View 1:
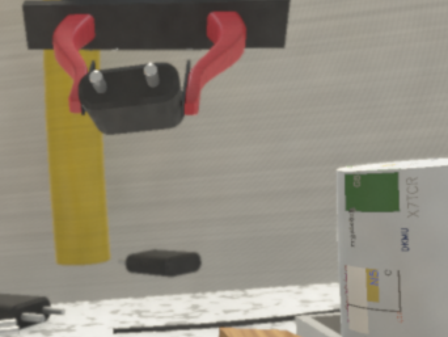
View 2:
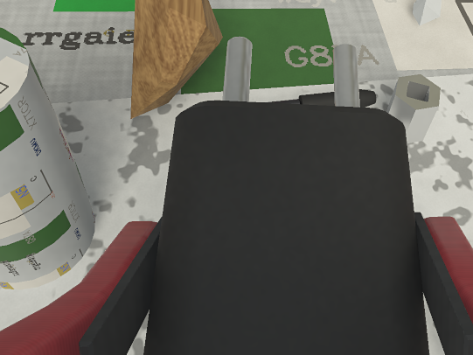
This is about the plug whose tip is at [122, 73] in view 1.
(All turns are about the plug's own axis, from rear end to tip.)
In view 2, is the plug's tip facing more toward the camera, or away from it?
Away

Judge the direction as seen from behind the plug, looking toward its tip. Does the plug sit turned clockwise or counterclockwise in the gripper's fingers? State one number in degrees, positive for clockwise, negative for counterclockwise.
8

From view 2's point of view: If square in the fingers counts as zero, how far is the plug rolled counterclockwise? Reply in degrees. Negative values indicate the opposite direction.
-8

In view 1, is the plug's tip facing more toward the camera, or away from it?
Toward
